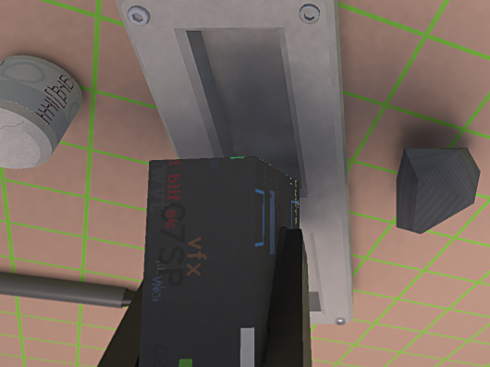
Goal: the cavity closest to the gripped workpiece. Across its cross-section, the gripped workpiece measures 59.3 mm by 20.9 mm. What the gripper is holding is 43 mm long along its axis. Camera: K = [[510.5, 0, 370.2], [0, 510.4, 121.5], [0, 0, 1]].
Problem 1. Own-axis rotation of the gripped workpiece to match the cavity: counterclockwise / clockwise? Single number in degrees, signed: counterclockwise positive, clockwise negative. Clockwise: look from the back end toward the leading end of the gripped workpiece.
-1
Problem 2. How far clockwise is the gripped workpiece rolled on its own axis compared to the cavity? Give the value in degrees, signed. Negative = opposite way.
-1
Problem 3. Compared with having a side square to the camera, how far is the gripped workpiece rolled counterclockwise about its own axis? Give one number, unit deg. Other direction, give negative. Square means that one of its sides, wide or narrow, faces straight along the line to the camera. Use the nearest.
14
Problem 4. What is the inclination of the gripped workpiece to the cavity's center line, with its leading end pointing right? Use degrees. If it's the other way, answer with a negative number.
-12
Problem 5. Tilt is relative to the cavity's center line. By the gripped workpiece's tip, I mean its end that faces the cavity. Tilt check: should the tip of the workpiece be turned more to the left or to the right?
right
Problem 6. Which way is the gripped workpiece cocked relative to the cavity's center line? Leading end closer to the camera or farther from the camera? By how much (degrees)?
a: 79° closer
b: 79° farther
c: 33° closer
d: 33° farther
c
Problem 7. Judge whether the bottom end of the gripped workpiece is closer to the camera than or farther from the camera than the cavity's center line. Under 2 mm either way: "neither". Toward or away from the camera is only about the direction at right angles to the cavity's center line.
neither
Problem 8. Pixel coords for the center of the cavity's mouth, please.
(251, 126)
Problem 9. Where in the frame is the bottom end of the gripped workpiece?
(241, 173)
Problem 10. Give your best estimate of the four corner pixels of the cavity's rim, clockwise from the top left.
(183, 35), (277, 34), (302, 194), (232, 194)
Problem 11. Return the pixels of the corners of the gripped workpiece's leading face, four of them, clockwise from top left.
(149, 160), (255, 156), (299, 182), (231, 184)
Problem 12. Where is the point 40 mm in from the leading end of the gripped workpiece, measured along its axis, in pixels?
(238, 341)
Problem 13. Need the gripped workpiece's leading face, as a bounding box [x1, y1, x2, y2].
[149, 156, 299, 184]
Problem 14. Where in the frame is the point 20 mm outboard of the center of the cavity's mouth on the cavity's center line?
(238, 182)
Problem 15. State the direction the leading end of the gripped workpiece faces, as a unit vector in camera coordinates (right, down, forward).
[-0.04, -0.98, 0.20]
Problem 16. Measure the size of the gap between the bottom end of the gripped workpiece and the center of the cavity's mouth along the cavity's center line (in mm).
17.2 mm
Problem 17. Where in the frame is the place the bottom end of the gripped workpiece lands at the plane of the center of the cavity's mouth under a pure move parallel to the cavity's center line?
(251, 126)
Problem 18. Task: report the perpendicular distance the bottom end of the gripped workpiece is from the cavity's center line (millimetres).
0.1 mm
